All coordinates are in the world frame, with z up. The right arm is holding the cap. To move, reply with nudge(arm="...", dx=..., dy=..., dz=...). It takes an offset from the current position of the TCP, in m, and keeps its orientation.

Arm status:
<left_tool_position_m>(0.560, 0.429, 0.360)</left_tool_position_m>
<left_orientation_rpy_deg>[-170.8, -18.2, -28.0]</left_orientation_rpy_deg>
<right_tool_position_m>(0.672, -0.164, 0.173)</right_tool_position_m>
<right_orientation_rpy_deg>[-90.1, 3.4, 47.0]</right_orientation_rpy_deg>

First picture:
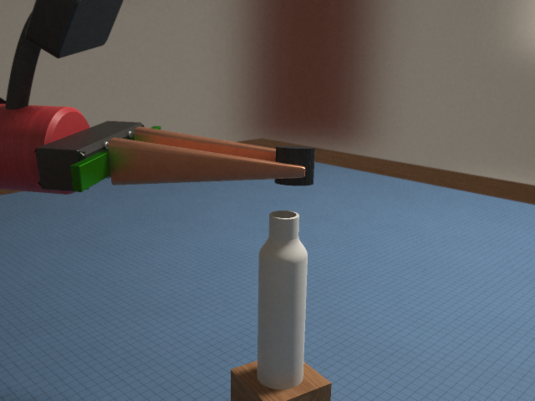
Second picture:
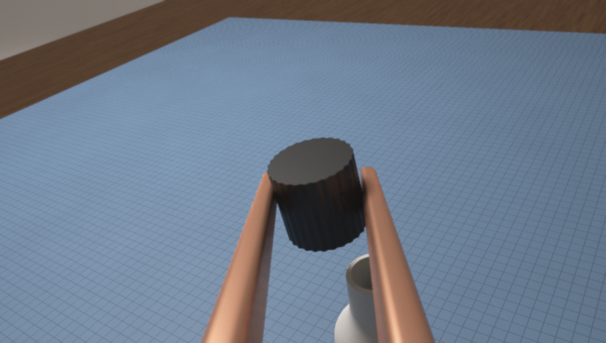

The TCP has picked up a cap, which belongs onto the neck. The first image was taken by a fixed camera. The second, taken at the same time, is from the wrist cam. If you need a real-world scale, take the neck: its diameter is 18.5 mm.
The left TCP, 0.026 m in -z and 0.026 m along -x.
nudge(arm="left", dx=-0.026, dy=0.000, dz=-0.026)
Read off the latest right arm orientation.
[-90.1, 3.4, 47.0]
